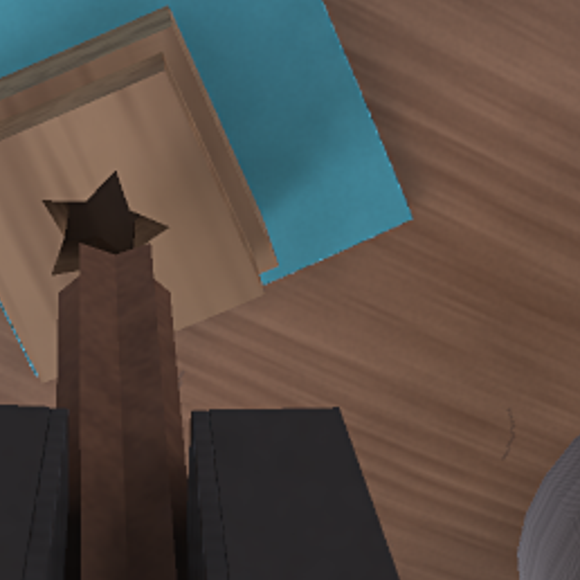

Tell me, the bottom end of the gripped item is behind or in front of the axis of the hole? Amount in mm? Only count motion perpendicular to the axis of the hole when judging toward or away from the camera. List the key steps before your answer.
Leading end at (114, 279), hole at (101, 233)
Gap along the axis ≈ 9.9 mm
Pushed straight in, it lands at (116, 245)
Its miss has a component of 10.1 px away from the viewer
Scale that way ≈ 9.73 px/mm
Offset = 10.1 / 9.73 = 1.0 mm
Answer: 1.0 mm behind

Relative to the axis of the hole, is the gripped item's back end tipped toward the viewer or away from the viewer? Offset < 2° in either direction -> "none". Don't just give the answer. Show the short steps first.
If it were straight, the gripped item would be seen about 20° from end-on
It's seen about 41° from end-on
Its back end leans 41 - 20 = 21° away from the viewer, so its leading end points toward the viewer
Answer: Away

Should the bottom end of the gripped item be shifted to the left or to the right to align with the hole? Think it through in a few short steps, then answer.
Leading end at (114, 279), hole at (101, 233)
Gap along the axis ≈ 9.9 mm
Pushed straight in, it lands at (116, 245)
Its miss has a component of 16.0 px to the right
Scale that way ≈ 10.37 px/mm
Offset = 16.0 / 10.37 = 1.5 mm
Answer: Left

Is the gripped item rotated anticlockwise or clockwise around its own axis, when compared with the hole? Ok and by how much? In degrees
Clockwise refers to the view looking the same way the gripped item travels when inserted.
25° clockwise

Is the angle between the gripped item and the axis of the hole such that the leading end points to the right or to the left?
Left

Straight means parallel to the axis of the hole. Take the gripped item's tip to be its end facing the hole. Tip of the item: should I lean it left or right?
Right.

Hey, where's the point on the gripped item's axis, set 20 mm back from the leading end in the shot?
(121, 447)

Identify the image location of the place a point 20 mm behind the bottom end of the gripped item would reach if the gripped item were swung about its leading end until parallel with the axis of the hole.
(109, 369)

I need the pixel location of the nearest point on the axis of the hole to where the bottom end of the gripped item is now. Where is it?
(98, 267)
